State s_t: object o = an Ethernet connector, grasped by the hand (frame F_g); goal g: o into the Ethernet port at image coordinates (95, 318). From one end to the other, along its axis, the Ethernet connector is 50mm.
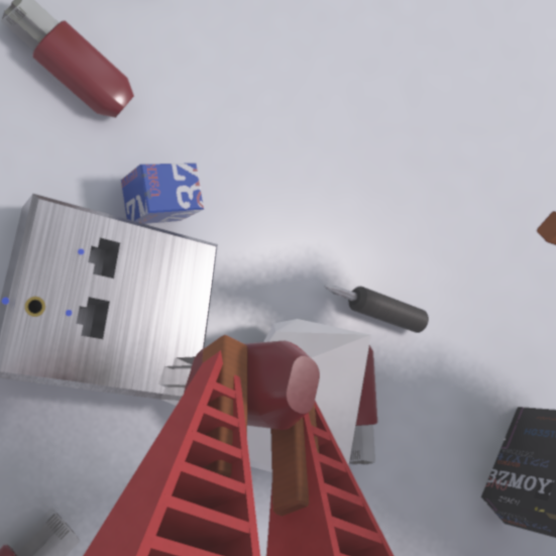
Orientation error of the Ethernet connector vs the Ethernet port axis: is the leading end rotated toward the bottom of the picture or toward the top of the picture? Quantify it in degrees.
Down, 1 deg
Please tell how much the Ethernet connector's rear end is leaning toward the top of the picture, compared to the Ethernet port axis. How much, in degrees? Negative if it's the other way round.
1
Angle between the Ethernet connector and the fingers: 66 deg
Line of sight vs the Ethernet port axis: 18 deg
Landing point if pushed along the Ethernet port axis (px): (139, 379)
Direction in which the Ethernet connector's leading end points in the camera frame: [-0.53, 0.20, 0.82]
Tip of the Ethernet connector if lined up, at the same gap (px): (127, 311)
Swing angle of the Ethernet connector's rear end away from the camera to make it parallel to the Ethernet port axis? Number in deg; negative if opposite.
-4
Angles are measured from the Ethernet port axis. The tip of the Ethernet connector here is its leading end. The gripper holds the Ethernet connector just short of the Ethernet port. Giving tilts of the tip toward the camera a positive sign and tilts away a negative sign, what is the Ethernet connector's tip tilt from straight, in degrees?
+4°
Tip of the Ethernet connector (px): (177, 382)
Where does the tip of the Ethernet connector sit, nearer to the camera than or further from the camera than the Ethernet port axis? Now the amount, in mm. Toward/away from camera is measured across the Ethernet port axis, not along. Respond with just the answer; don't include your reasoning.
Further, 14 mm
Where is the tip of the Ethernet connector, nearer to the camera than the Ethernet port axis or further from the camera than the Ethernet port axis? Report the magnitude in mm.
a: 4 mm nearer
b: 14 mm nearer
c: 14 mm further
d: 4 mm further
c
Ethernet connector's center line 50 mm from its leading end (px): (302, 384)
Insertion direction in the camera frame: [-0.47, 0.19, 0.86]
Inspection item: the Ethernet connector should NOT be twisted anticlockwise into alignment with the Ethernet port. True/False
False
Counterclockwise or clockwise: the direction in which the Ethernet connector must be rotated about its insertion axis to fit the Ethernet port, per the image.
counterclockwise
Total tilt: 4 deg
